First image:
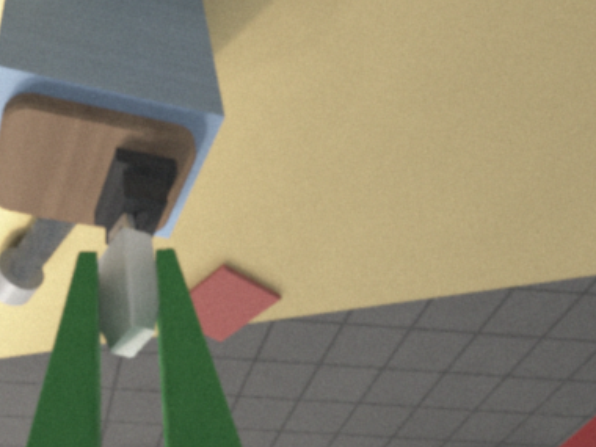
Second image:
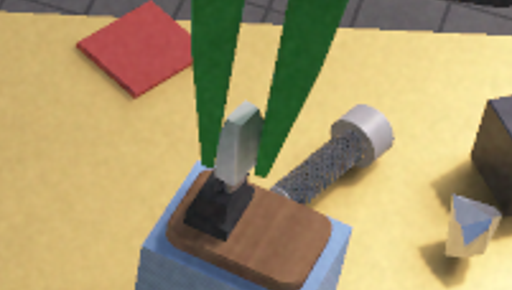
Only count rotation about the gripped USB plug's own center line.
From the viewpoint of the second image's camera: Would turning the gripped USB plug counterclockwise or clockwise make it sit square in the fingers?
counterclockwise

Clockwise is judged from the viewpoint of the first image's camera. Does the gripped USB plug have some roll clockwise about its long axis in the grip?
yes

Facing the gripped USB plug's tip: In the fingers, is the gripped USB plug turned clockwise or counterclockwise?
counterclockwise
